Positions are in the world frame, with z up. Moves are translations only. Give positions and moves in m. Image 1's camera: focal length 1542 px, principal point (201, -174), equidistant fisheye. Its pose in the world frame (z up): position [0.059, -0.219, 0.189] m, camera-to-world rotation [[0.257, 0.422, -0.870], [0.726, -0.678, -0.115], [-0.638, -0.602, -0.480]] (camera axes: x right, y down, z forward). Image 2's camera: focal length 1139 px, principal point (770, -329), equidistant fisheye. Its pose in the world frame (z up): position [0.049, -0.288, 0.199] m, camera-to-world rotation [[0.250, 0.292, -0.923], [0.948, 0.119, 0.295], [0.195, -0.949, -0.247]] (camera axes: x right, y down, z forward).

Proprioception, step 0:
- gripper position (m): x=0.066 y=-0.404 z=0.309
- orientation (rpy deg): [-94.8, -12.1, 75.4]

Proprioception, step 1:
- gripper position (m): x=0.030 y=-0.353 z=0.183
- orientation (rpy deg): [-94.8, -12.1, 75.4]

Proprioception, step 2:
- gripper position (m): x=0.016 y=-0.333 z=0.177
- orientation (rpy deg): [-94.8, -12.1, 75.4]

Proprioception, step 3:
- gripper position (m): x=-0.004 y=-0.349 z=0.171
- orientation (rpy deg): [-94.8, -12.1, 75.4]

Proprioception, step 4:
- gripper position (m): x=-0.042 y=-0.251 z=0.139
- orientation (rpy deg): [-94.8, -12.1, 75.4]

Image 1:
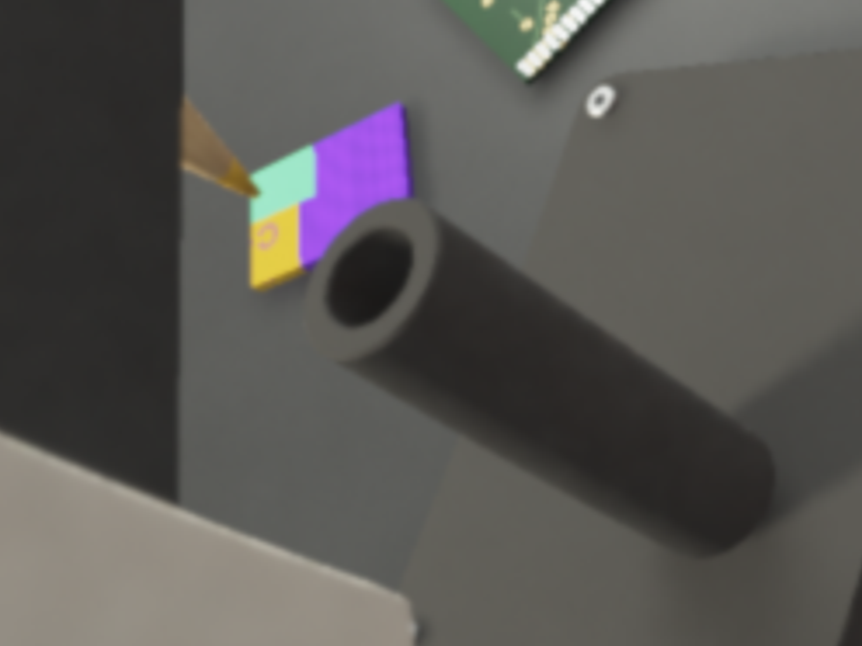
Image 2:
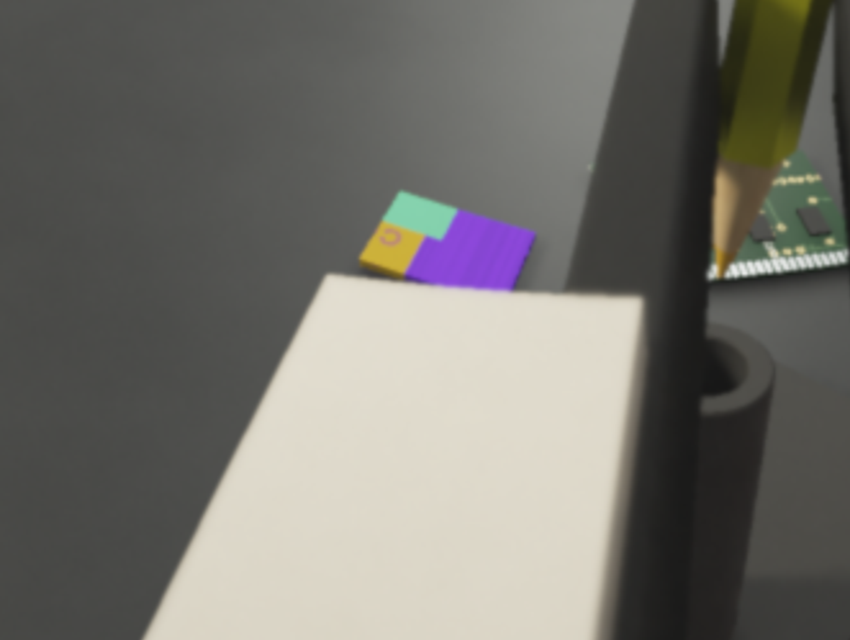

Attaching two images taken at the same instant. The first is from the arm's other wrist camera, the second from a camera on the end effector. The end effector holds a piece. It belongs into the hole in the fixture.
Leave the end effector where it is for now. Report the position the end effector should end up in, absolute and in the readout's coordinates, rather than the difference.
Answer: x=-0.042 y=-0.251 z=0.139
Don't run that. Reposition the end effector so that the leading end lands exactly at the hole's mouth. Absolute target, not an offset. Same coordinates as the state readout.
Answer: x=-0.041 y=-0.250 z=0.124
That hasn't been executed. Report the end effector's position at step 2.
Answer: x=0.016 y=-0.333 z=0.177
